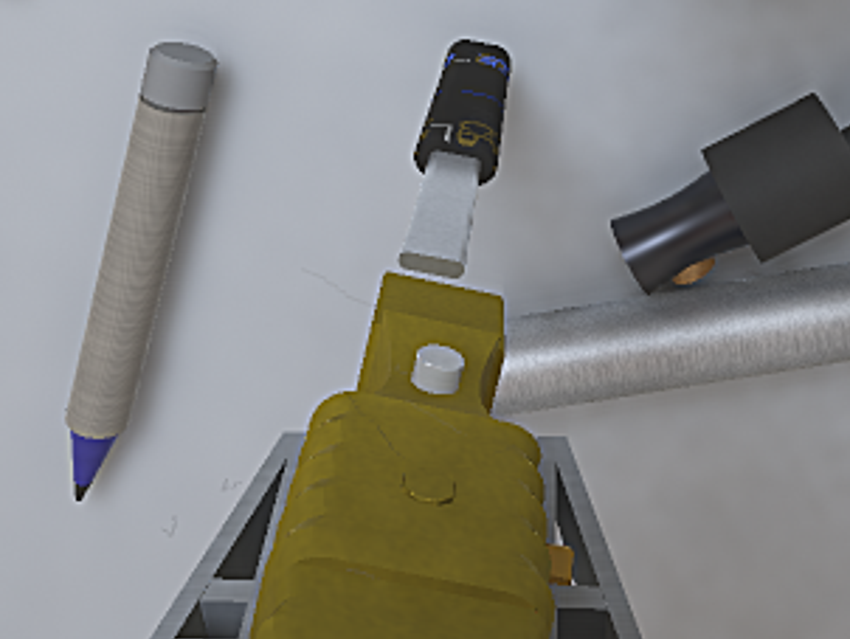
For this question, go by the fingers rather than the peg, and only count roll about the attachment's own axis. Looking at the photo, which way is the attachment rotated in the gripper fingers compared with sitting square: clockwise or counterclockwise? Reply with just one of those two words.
clockwise

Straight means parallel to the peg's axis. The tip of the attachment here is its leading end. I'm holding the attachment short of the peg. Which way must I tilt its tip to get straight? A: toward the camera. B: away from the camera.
A

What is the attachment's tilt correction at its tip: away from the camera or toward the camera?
The tip needs 4.2° toward the camera.

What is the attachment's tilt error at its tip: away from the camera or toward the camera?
The tip is off by 4.2° away from the camera.

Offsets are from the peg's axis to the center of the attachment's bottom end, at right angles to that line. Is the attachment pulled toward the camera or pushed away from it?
pushed

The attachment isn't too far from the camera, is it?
Yes, it is.

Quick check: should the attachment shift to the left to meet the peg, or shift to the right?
It should shift to the left.

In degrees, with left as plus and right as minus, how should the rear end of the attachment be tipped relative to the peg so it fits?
+2.2°

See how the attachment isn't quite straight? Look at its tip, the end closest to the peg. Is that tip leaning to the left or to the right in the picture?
Left
